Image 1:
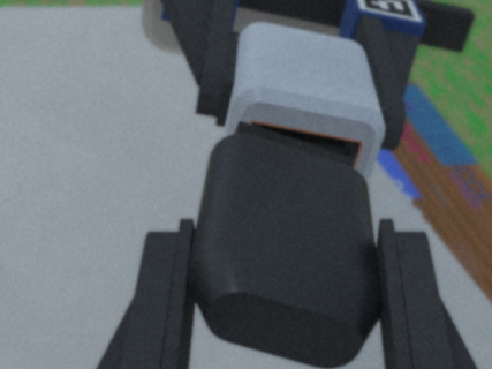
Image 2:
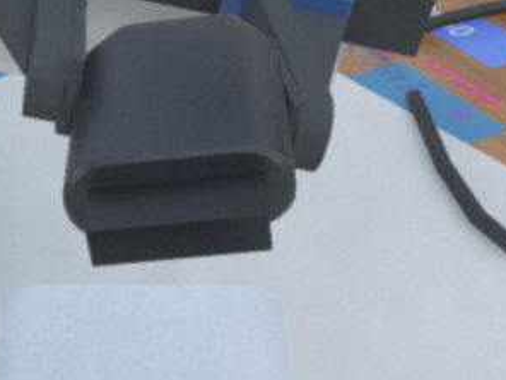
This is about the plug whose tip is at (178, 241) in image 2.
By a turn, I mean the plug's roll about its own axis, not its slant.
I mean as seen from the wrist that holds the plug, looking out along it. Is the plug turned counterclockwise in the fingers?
no

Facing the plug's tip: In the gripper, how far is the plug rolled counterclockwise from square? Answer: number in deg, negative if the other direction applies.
21

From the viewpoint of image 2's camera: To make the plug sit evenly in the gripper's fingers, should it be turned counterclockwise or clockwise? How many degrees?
clockwise, 21°

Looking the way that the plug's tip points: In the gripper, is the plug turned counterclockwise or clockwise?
clockwise

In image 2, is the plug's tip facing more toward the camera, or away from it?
toward
